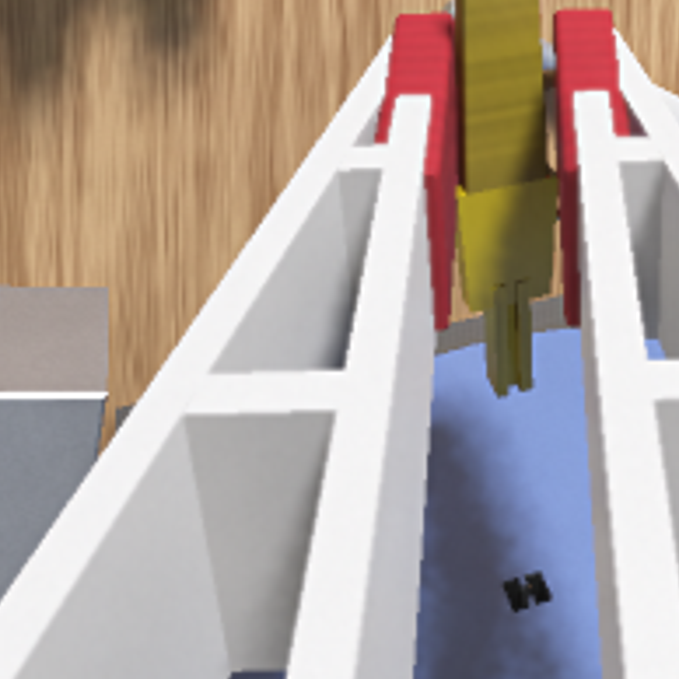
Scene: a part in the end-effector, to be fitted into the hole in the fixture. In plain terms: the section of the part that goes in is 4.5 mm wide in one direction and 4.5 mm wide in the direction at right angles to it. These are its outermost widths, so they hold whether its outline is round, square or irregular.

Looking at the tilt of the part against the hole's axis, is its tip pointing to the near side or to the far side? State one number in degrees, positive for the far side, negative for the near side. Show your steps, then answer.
If it were straight, the part would be seen about 55° from end-on
It's seen about 52° from end-on
Its tail end leans 55 - 52 = 3° to the near side, so its tip points to the far side
=> 3
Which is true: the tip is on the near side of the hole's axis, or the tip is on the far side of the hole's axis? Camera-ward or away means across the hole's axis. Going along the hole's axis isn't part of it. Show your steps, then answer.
Tip at (509, 383), hole at (527, 591)
Gap along the axis ≈ 28.2 mm
Pushed straight in, it lands at (528, 577)
Its miss has a component of 13.7 px to the far side
Scale that way ≈ 6.08 px/mm
Offset = 13.7 / 6.08 = 2.3 mm
=> far side
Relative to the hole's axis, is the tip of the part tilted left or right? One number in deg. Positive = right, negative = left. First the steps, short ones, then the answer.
Tip at (509, 383)
30 mm back along its center line: (502, 161)
If it were straight, that would be at (487, 156)
The difference has a component of 14.3 px right
At about 8.7 px/mm, that's 14.3 / 8.7 = 1.6 mm
Its tail end leans asin(1.6 / 30) = 3° that way, so its tip points left
=> -3
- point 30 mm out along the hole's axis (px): (506, 382)
